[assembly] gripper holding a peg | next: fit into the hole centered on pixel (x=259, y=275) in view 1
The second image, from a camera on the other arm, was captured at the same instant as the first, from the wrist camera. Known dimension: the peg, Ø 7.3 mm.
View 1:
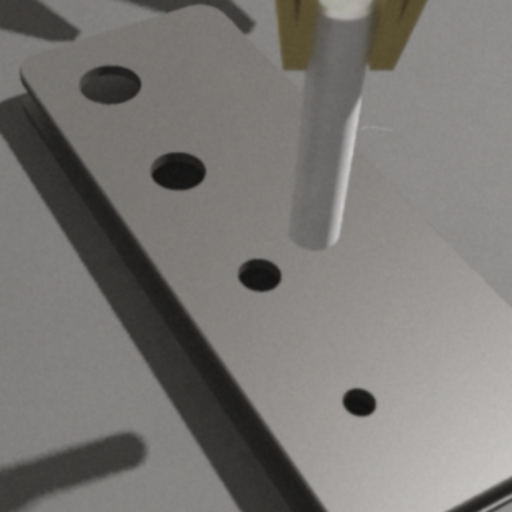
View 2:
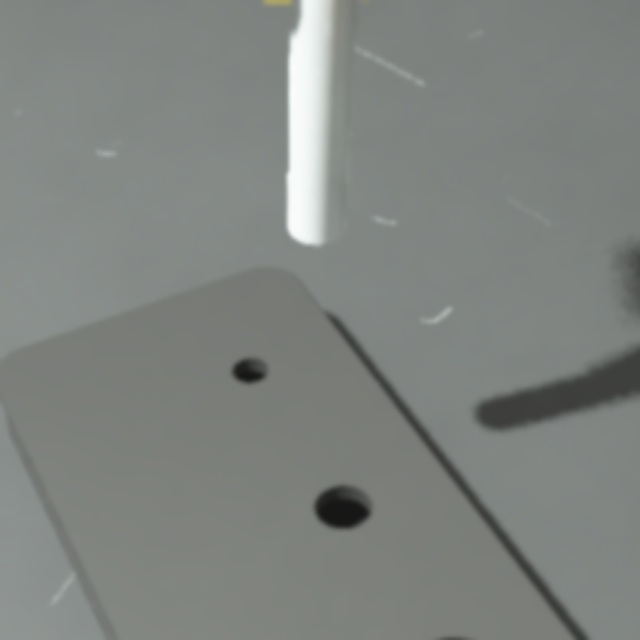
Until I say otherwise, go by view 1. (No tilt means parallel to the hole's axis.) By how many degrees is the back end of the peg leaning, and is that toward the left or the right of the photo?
2°, toward the left.
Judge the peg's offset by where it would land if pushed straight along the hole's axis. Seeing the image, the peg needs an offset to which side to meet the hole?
The left
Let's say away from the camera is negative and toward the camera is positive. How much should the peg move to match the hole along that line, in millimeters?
-18 mm
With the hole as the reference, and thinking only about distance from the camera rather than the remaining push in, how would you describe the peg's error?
Closer to the camera than the target
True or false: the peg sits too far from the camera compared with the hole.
False
